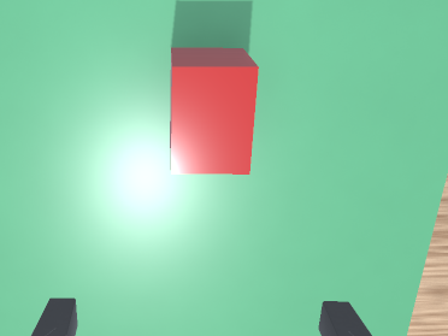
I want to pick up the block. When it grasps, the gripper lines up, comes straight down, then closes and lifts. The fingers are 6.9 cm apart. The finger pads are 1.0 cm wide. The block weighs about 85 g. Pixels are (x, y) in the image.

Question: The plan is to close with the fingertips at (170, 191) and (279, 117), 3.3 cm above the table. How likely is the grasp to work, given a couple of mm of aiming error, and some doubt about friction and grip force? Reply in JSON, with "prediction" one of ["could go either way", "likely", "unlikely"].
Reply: {"prediction": "unlikely"}
